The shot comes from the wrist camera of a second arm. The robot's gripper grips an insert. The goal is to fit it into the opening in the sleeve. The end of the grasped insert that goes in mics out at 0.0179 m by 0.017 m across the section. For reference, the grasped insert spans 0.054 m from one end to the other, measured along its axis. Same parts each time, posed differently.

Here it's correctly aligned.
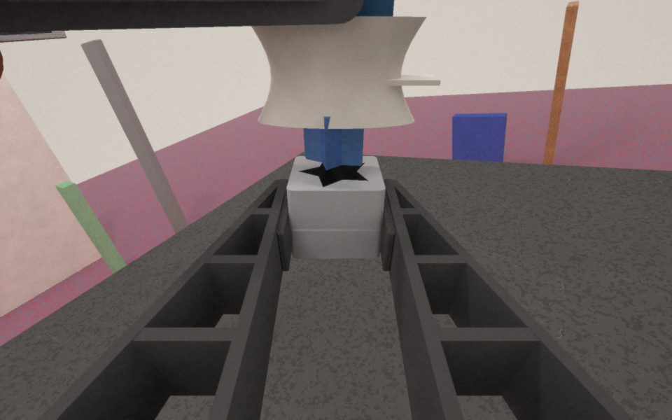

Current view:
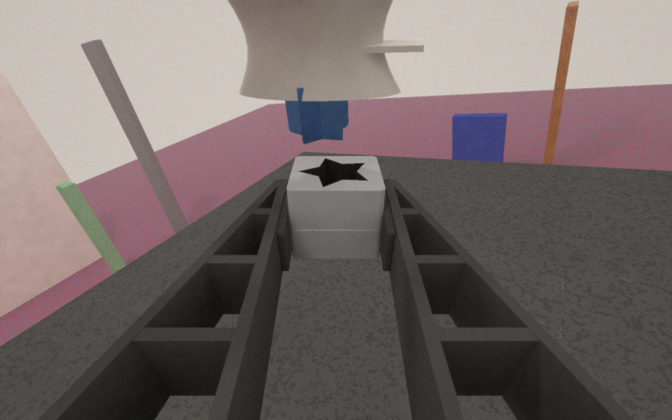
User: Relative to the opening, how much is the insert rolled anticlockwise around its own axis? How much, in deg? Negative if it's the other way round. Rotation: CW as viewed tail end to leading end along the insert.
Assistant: -10
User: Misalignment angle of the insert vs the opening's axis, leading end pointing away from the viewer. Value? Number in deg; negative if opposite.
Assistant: 5
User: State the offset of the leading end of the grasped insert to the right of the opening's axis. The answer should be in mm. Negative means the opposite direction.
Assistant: -4.6
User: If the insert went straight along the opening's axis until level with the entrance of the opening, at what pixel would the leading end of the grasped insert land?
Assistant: [321, 170]

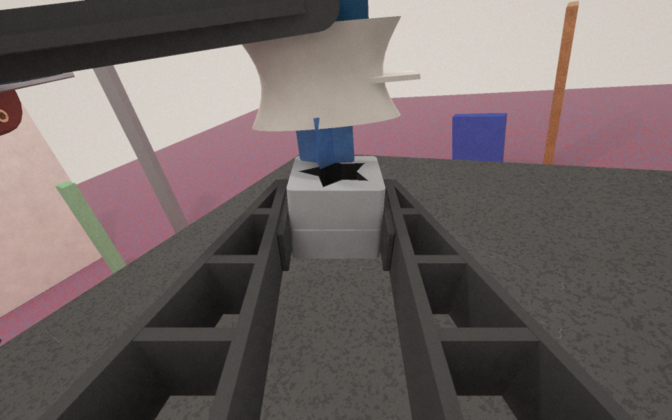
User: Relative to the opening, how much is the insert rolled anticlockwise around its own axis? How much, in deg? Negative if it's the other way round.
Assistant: 1
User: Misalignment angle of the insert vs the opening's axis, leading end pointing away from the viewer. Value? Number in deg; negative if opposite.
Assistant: -2
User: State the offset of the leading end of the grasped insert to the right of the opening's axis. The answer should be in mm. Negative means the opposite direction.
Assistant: -2.0
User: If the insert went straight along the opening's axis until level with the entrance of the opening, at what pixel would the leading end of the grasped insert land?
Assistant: [329, 165]

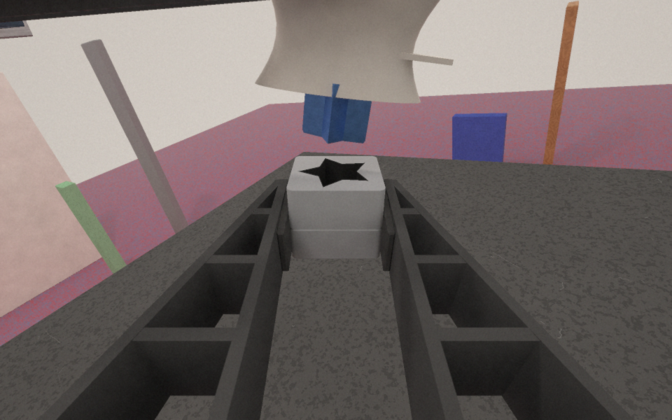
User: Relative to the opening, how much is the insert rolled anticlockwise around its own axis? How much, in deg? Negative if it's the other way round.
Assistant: 6
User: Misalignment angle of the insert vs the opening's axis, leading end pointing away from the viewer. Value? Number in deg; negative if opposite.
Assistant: -2
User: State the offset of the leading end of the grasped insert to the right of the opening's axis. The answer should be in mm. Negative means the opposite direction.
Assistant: -0.2
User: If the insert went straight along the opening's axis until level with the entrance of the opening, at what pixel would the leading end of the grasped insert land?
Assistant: [335, 174]

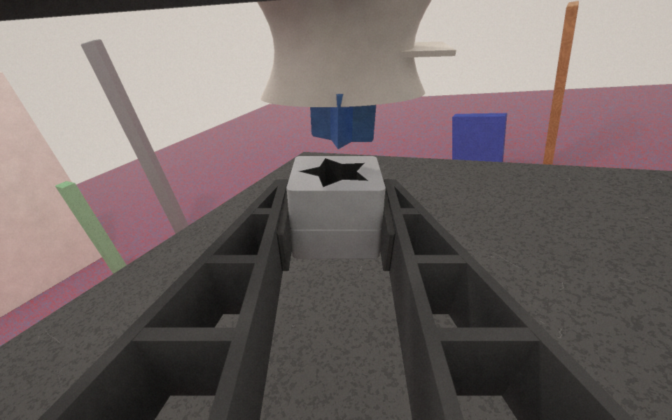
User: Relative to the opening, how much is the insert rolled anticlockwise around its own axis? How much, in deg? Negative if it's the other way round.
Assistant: 7
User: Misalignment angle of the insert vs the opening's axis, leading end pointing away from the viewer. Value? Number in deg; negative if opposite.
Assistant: 9
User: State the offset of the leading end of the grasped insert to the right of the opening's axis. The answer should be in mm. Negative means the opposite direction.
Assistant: 2.3
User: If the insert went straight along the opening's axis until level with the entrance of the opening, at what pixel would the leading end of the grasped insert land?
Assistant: [343, 171]

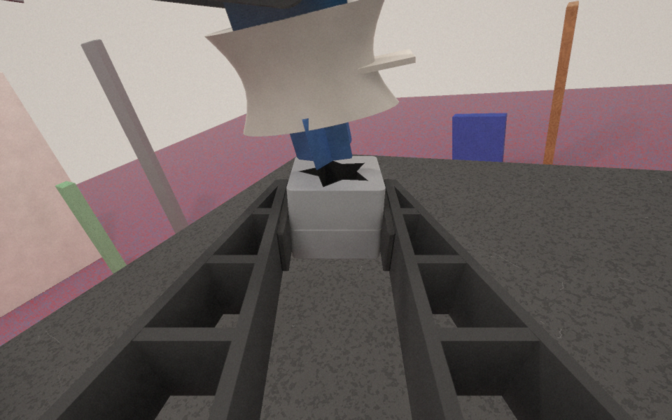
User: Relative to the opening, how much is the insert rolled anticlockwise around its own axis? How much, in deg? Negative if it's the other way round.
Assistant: -2
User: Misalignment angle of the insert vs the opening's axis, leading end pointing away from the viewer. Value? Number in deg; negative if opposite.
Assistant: 6
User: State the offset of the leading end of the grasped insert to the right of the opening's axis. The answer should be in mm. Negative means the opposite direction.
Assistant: -2.5
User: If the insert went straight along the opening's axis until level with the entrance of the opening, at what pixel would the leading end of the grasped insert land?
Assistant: [328, 171]
